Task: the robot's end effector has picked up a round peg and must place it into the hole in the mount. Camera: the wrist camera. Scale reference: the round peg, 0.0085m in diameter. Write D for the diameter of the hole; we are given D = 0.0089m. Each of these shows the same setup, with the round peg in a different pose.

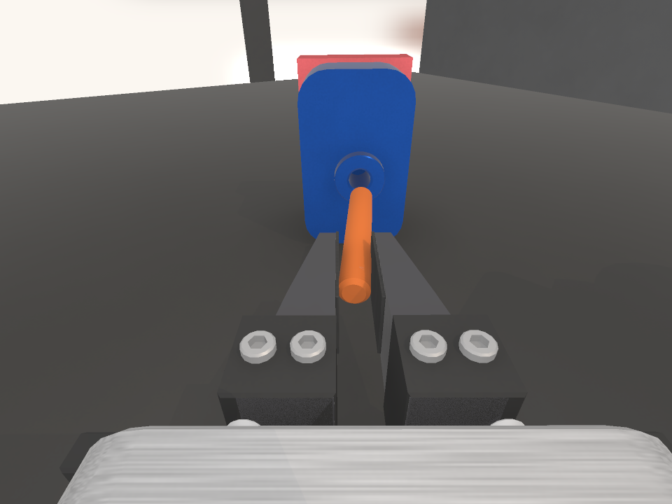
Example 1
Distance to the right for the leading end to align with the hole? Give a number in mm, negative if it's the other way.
0.3
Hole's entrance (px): (359,180)
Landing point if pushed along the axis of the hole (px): (359,183)
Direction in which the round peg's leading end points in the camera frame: [0.09, -0.55, 0.83]

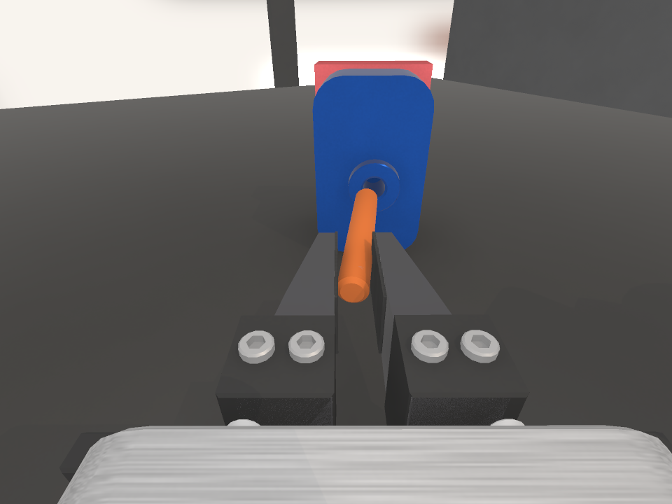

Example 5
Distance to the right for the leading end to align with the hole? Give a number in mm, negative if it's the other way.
3.1
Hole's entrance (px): (374,188)
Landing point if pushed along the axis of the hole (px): (366,190)
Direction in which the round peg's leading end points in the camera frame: [0.13, -0.54, 0.83]

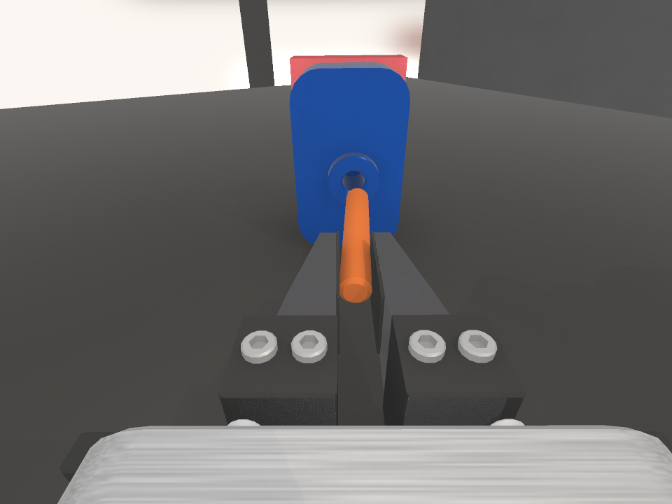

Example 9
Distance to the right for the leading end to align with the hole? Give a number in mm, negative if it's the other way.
-0.7
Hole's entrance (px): (353,182)
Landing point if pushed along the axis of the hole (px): (356,188)
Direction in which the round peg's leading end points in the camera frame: [0.06, -0.54, 0.84]

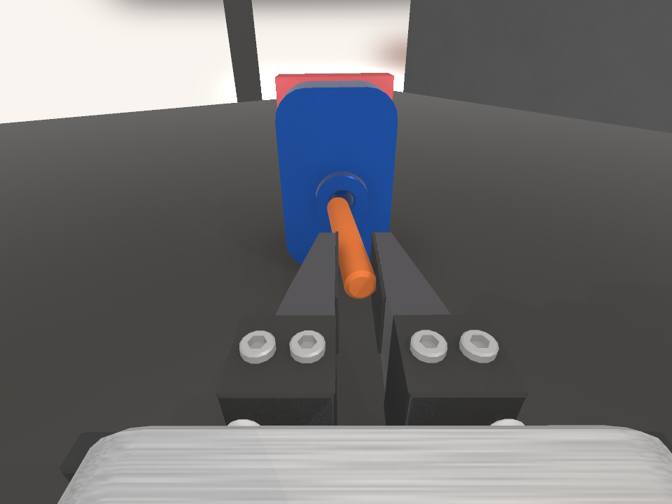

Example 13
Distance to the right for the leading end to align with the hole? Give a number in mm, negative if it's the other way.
2.1
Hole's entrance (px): (342,201)
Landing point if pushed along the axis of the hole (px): (337,205)
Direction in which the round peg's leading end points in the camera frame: [-0.10, -0.46, 0.88]

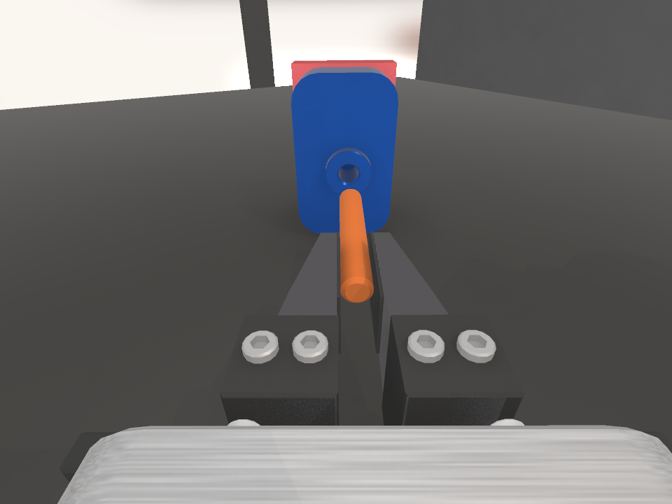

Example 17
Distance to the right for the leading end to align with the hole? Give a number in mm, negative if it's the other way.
0.0
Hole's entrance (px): (348,174)
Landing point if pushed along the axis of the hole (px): (348,174)
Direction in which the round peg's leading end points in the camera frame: [0.00, -0.54, 0.84]

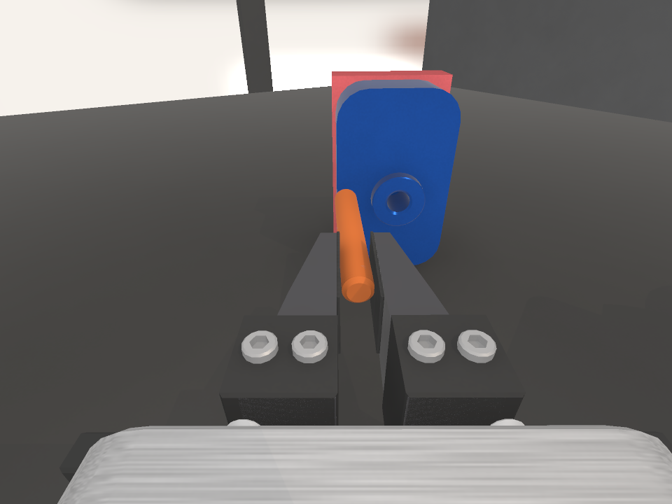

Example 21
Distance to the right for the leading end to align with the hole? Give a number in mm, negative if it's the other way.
19.7
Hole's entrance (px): (398,202)
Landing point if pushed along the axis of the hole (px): (345,197)
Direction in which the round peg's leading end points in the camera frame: [-0.03, -0.54, 0.84]
